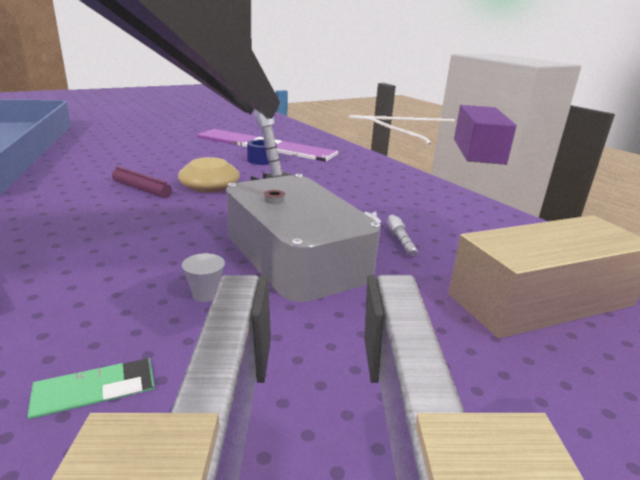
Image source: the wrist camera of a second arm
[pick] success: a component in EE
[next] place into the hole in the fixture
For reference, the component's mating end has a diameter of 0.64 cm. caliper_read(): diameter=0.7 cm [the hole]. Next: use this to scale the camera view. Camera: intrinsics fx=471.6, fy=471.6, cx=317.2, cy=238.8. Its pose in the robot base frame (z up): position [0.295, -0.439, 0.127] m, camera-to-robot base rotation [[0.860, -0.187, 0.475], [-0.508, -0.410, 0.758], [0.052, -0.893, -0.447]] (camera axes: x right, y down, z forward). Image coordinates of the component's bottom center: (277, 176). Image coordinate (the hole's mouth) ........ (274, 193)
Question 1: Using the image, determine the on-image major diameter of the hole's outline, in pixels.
12 px
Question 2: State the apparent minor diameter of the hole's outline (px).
4 px
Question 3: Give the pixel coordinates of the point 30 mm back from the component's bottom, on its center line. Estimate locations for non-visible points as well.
(265, 125)
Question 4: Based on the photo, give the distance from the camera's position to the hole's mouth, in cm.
28.2 cm
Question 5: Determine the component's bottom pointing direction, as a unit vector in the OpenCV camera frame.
[0.19, 0.94, 0.30]
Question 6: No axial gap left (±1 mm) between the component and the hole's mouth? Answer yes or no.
no
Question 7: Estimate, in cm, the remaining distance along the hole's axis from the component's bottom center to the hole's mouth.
0.95 cm
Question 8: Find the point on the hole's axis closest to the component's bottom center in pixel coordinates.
(274, 178)
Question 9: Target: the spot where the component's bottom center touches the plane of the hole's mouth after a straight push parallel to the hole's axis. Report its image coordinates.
(277, 191)
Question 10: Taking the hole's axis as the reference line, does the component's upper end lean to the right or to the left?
left
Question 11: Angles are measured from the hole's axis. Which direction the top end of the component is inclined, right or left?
It is inclined to the left.
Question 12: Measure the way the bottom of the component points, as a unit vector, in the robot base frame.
[0.13, -0.26, -0.96]
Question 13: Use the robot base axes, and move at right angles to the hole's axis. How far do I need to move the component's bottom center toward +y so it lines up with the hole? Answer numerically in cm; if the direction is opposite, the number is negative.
-0.26
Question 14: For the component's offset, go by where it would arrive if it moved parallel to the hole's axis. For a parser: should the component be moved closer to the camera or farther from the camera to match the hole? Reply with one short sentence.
It should be moved closer to the camera.
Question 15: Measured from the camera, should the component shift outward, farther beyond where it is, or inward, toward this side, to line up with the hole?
Inward
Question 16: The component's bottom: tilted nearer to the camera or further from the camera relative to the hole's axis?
nearer
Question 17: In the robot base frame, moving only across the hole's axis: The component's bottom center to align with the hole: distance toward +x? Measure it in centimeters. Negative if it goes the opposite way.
-0.30
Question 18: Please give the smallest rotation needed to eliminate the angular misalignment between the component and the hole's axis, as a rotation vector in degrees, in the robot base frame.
[15, 8, 0]
